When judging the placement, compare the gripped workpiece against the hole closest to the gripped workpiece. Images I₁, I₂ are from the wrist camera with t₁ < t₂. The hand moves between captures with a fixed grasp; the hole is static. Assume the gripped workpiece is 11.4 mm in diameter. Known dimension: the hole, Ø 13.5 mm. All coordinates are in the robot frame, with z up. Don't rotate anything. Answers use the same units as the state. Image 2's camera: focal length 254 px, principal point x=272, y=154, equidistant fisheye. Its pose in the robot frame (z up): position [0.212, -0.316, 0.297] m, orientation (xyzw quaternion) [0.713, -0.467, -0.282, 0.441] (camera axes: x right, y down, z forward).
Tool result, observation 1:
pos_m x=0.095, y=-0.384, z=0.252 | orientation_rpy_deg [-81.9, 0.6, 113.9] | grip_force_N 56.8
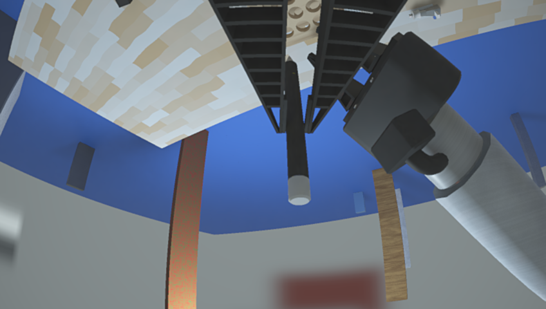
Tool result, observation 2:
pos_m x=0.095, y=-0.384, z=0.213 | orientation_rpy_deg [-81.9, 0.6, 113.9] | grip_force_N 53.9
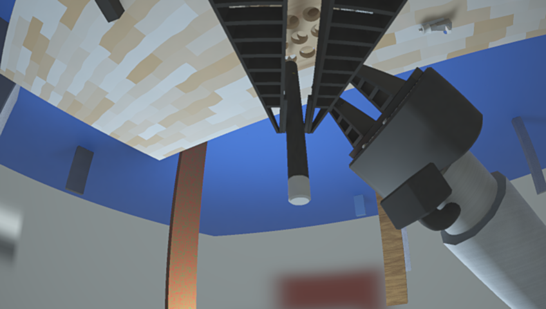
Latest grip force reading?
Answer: 53.9 N
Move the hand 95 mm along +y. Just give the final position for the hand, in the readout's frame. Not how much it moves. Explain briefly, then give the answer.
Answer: Now at x=0.095, y=-0.384, z=0.213
Move by x=0.000, y=0.095, z=0.000
x: 0.095 + 0.000 = 0.095
y: -0.384 + 0.095 = -0.289
z: 0.213 + 0.000 = 0.213
=> x=0.095, y=-0.289, z=0.213
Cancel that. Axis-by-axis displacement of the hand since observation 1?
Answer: x=0.000, y=0.000, z=-0.039
